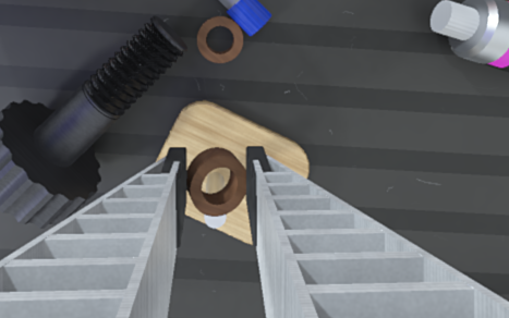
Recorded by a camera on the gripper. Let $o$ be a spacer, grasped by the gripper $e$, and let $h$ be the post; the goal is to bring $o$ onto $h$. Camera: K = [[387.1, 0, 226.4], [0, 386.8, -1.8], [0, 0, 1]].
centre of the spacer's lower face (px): [213, 175]
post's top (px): [215, 217]
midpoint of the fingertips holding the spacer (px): [216, 174]
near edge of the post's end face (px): [215, 206]
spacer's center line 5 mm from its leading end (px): [217, 182]
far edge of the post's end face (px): [215, 228]
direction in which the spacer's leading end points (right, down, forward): [-0.32, -0.02, 0.95]
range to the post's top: 16.4 cm
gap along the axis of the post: 7.7 mm
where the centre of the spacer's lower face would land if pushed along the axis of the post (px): [213, 166]
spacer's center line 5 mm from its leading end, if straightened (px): [213, 182]
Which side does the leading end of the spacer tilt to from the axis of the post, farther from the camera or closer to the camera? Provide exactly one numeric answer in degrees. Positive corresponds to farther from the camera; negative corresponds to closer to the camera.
-1
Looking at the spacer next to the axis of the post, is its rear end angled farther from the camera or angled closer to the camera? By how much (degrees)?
1° farther
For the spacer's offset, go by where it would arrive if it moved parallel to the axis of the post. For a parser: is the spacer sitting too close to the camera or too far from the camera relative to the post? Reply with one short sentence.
It is too close to the camera.
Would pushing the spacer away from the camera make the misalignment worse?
No
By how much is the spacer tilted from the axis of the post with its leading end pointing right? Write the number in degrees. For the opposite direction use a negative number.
-17
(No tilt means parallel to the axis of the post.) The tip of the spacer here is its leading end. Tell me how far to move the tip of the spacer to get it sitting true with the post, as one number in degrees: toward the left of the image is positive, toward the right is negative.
-17°
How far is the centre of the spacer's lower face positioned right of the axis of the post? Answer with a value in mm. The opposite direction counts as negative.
-0.8
